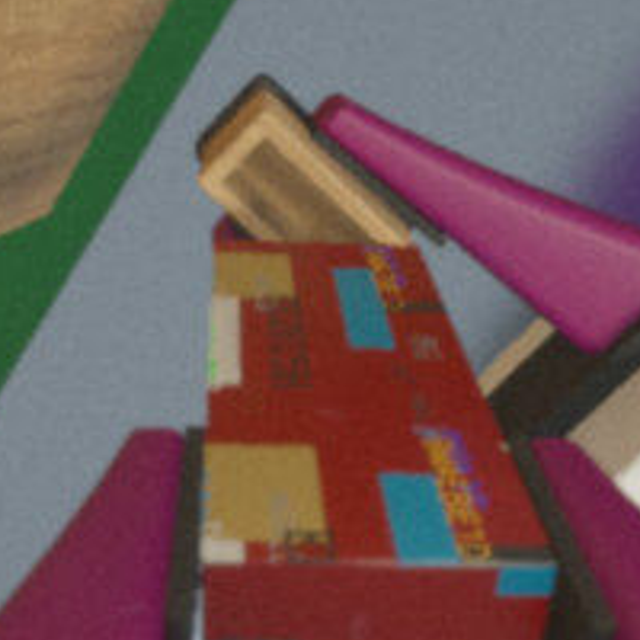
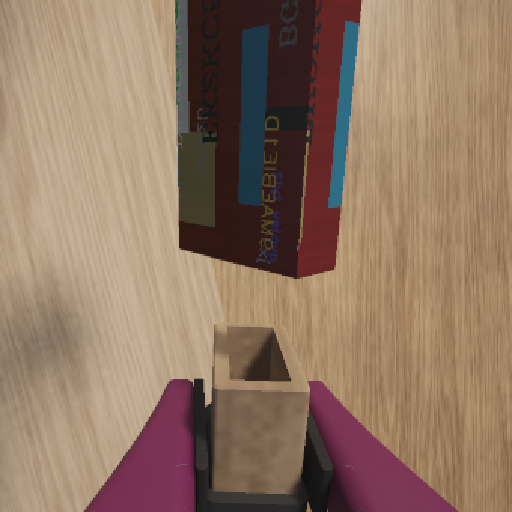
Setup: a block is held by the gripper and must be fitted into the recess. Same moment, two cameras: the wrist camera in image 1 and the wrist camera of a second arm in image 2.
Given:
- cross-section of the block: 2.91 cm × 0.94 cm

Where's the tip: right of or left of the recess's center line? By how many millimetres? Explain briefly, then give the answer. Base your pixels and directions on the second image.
Tip at (250, 259), recess at (254, 350)
Gap along the axis ≈ 17.3 mm
Pushed straight in, it lands at (245, 351)
Its miss has a component of 9.2 px left
Scale that way ≈ 5.32 px/mm
Offset = 9.2 / 5.32 = 1.7 mm
=> 1.7 mm left
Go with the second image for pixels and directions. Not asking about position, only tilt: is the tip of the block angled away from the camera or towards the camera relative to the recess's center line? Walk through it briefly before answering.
If it were straight, the block would be seen about 80° from end-on
It's seen about 78° from end-on
Its tail end leans 80 - 78 = 2° towards the camera, so its tip points away from the camera
=> Away
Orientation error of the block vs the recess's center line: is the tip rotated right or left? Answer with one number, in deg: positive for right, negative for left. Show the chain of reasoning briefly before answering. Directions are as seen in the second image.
Tip at (250, 259)
30 mm back along its center line: (257, 64)
If it were straight, that would be at (261, 66)
The difference has a component of 3.9 px left
At about 6.5 px/mm, that's 3.9 / 6.5 = 0.6 mm
Its tail end leans asin(0.6 / 30) = 1° that way, so its tip points right
=> 1
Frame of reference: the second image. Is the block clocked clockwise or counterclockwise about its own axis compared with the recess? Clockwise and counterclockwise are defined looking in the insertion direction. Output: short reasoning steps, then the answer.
Across its tip, its midline runs from (230, 262) to (269, 255)
Matched to the recess, that would run from (223, 258) to (277, 259)
So it's rolled about 41° counterclockwise
=> Counterclockwise
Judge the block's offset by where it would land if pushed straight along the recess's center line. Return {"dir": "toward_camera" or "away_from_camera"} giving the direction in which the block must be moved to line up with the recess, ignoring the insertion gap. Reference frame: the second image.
{"dir": "away_from_camera"}
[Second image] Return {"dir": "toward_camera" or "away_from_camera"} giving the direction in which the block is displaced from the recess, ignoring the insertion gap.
{"dir": "toward_camera"}
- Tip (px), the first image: (314, 272)
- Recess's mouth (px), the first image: (311, 223)
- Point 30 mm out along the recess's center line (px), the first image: (323, 290)
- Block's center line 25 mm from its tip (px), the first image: (328, 349)
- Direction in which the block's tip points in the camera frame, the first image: [-0.03, -0.46, 0.89]
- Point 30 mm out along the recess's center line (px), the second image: (265, 183)
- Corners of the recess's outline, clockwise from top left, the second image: (226, 326), (273, 327), (291, 382), (230, 380)
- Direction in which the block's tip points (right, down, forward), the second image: [0.00, 0.92, 0.39]
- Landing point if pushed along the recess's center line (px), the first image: (308, 235)
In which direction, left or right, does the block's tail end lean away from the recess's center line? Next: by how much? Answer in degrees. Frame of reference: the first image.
0°
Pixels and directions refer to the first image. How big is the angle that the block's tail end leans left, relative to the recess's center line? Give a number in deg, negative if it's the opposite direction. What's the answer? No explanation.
0
